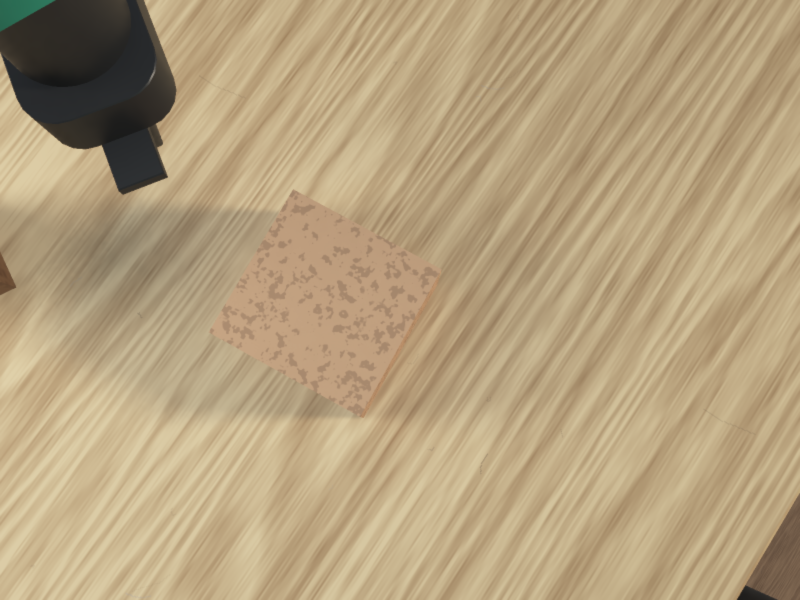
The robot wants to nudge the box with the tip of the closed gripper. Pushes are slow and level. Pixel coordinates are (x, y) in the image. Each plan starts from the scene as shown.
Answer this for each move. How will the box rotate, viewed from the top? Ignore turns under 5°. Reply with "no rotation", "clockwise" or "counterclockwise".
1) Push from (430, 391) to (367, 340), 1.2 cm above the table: no rotation
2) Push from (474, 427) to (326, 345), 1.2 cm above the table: clockwise
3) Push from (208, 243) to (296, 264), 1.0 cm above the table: clockwise
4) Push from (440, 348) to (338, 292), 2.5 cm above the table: counterclockwise
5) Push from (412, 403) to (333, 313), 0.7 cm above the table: no rotation
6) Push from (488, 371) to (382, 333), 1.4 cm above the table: no rotation
